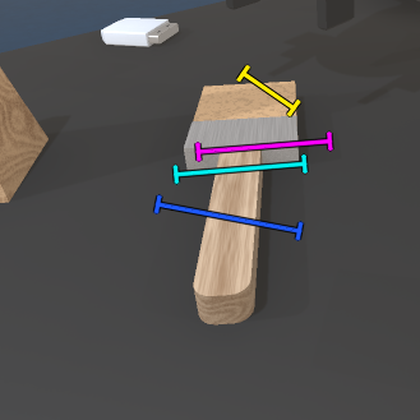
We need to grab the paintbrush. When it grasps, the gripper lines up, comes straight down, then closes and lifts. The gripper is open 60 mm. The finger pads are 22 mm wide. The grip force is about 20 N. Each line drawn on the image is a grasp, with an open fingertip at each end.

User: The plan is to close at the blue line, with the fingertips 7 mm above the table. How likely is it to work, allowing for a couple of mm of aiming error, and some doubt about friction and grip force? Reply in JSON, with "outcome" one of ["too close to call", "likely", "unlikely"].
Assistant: {"outcome": "likely"}
